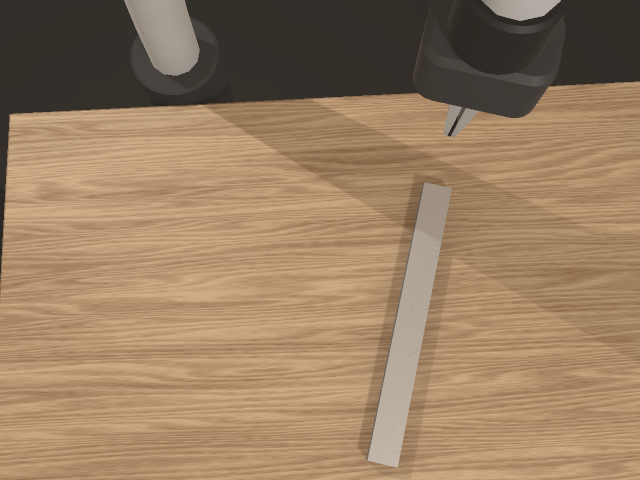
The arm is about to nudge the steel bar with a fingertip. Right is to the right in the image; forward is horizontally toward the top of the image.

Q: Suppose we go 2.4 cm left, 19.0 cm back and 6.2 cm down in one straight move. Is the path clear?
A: Yes.
